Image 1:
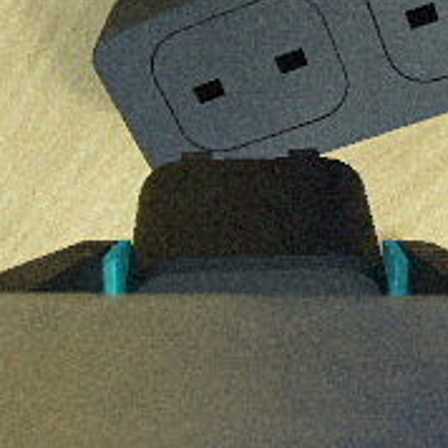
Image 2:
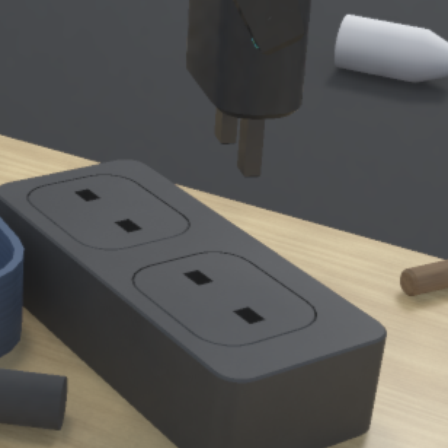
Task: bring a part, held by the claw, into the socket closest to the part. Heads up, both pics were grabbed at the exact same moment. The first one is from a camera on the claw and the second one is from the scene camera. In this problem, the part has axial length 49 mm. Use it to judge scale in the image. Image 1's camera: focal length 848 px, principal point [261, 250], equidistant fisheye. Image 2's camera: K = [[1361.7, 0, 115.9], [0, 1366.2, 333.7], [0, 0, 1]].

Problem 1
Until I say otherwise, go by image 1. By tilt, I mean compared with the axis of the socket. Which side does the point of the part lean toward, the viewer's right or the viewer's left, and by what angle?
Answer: The viewer's left, 2.7°
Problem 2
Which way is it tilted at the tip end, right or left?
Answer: left
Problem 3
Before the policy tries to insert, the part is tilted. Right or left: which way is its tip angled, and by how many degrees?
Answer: Left, 2.7 degrees
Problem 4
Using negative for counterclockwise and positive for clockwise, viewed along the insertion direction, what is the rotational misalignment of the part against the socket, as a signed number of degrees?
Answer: +22.0°
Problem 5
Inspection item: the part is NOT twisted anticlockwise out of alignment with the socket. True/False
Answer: True
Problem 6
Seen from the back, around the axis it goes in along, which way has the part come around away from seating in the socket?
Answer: Clockwise
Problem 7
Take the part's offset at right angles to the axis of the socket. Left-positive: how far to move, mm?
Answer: 1.0 mm
